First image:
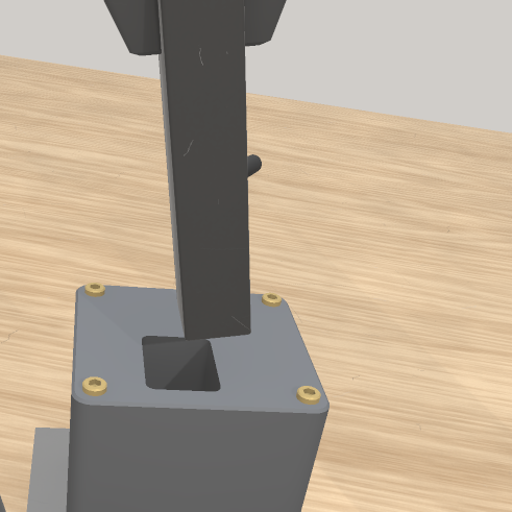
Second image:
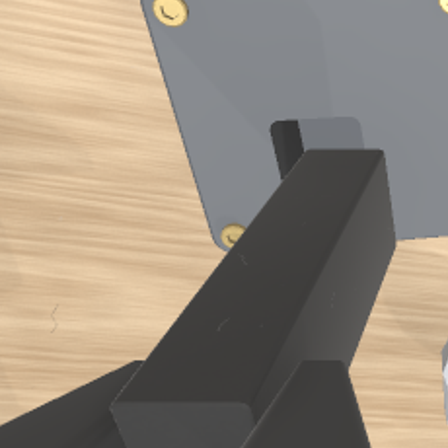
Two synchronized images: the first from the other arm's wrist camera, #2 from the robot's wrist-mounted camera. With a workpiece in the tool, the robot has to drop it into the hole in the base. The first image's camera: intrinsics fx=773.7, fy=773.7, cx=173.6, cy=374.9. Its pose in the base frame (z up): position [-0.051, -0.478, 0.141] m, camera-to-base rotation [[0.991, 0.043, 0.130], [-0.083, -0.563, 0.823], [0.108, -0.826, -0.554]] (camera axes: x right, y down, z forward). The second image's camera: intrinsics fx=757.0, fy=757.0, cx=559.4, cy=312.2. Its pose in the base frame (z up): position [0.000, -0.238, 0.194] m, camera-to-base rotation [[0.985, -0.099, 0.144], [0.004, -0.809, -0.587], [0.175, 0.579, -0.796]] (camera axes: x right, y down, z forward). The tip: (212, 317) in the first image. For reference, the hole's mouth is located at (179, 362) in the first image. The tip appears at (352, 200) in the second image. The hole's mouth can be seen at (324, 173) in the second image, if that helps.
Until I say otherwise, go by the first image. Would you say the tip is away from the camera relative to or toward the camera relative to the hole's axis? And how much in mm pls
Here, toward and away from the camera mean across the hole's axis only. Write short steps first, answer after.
The first image: tip at (212, 317), hole at (179, 362)
The second image: tip at (352, 200), hole at (324, 173)
Let g be the gap along the axis, d the offset away from the first image's camera, and s the offset to the right in the first image
s ≈ 6.6 mm
In the first image it looks 12.3 mm out along the axis: 0.84 g + 0.54 d - 0.01 s = 12.3
In the second image it looks 4.2 mm out along the axis: 0.43 g - 0.89 d - 0.12 s = 4.2
Solving: g = 14.0 mm, d = 1.1 mm
Final answer: Away, 1.1 mm

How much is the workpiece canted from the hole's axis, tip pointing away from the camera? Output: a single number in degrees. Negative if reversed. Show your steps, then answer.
If it were straight, the workpiece would be seen about 61° from end-on
It's seen about 62° from end-on
Its rear end leans 62 - 61 = 1° away from the camera, so its tip points toward the camera
Final answer: -1

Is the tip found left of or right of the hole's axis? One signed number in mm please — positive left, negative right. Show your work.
Tip at (212, 317), hole at (179, 362)
Gap along the axis ≈ 13.9 mm
Pushed straight in, it lands at (205, 363)
Its miss has a component of 25.5 px right
Scale that way ≈ 3.86 px/mm
Offset = 25.5 / 3.86 = 6.6 mm
Final answer: -6.6

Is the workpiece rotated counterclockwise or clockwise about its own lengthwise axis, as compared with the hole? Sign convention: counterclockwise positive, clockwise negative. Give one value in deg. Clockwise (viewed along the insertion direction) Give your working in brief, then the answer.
Across its tip, its midline runs from (180, 320) to (244, 313)
Matched to the hole, that would run from (180, 320) to (244, 313)
So it's rolled about 0°
Final answer: 0

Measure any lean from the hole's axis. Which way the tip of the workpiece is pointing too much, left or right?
It points too much to the right.

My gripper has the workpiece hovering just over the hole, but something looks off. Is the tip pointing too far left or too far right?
Too far right.

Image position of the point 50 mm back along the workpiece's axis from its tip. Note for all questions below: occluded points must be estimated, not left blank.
(202, 111)

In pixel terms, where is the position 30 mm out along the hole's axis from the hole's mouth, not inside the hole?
(193, 256)

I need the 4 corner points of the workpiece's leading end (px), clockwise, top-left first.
(176, 300), (237, 294), (251, 335), (185, 341)

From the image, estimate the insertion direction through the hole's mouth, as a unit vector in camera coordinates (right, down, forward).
[-0.11, 0.83, 0.55]

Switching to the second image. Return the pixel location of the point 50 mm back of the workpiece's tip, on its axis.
(277, 338)

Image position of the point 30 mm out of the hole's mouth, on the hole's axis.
(312, 241)

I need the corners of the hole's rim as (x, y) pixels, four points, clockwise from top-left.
(267, 121), (359, 115), (375, 219), (292, 226)

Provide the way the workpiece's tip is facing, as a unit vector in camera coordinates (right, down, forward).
[0.00, -0.55, 0.84]

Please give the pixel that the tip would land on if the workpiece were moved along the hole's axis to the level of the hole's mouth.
(355, 171)
